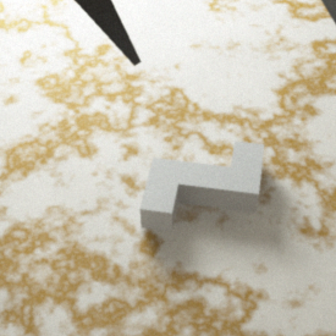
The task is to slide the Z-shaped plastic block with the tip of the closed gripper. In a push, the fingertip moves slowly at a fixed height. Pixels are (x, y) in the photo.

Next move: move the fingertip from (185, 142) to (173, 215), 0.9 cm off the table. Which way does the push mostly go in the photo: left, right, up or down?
down

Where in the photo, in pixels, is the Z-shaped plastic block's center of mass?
(204, 185)

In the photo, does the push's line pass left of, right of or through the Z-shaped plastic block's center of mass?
Left of it

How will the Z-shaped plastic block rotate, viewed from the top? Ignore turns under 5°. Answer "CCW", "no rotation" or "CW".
CCW
